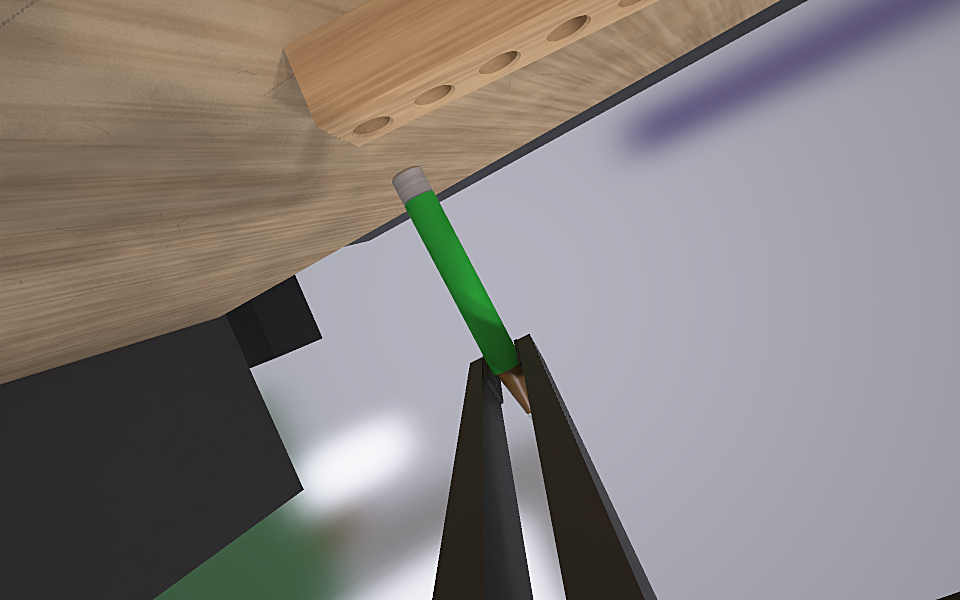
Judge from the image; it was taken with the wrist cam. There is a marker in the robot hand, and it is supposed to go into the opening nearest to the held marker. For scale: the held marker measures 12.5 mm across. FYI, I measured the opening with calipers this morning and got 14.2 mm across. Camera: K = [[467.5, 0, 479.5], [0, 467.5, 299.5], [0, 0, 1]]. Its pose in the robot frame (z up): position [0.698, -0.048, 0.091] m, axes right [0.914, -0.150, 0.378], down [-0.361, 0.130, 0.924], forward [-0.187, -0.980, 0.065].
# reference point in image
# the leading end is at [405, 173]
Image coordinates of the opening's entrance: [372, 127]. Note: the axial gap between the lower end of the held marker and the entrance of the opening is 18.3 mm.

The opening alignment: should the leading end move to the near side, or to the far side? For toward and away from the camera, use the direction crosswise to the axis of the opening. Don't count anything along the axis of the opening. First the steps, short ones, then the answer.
Leading end at [405, 173], opening at [372, 127]
Gap along the axis ≈ 18.3 mm
Pushed straight in, it lands at [386, 127]
Its miss has a component of 4.4 px to the far side
Scale that way ≈ 0.97 px/mm
Offset = 4.4 / 0.97 = 4.5 mm
=> Near side
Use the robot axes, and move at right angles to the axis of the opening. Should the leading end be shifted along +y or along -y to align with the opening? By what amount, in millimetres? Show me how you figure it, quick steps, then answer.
Move right ≈ -4.7 mm, along [0.97, -0.24, 0.00]
Move to the far side ≈ -4.6 mm, along [-0.24, -0.97, 0.00]
y: -4.7 × -0.24 + -4.6 × -0.97 = 5.6 mm
=> +y, 5.6 mm
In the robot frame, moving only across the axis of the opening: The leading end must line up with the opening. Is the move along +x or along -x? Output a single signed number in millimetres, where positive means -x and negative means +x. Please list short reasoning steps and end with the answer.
Move right ≈ -4.7 mm, along [0.97, -0.24, 0.00]
Move to the far side ≈ -4.6 mm, along [-0.24, -0.97, 0.00]
x: -4.7 × 0.97 + -4.6 × -0.24 = -3.5 mm
=> 3.5
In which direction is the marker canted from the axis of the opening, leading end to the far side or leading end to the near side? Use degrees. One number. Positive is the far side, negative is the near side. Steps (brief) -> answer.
If it were straight, the marker would be seen about 76° from end-on
It's seen about 75° from end-on
Its tail end leans 76 - 75 = 1° to the near side, so its leading end points to the far side
=> 1
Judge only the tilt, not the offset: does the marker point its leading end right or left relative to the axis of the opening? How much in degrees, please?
Left, 5°
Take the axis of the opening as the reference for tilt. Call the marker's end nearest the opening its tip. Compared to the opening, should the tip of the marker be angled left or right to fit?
Right.
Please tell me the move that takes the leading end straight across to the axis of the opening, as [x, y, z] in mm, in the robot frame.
[-3.5, 5.6, 0.0]
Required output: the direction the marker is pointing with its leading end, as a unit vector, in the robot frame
[-0.10, 0.00, -1.00]
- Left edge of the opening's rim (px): [354, 134]
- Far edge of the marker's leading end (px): [406, 176]
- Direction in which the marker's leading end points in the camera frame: [-0.46, -0.88, -0.05]
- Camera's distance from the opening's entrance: 18.5 cm
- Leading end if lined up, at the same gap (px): [392, 174]
